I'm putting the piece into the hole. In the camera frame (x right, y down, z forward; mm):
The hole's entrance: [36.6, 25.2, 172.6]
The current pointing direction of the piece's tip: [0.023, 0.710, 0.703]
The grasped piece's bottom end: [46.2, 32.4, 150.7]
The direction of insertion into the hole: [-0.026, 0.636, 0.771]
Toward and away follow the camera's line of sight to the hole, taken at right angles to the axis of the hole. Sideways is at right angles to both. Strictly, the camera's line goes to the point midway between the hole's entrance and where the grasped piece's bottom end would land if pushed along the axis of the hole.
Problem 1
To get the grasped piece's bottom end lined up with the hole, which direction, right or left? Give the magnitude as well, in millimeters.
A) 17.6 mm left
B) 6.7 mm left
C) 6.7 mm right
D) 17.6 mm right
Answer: A
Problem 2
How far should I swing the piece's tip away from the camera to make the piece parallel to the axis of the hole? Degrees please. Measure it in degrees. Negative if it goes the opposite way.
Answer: 4
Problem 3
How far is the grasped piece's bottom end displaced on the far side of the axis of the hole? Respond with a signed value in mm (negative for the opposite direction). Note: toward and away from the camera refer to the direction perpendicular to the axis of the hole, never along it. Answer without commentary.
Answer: -12.5
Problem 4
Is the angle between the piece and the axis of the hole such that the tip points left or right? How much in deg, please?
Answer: Right, 5 degrees
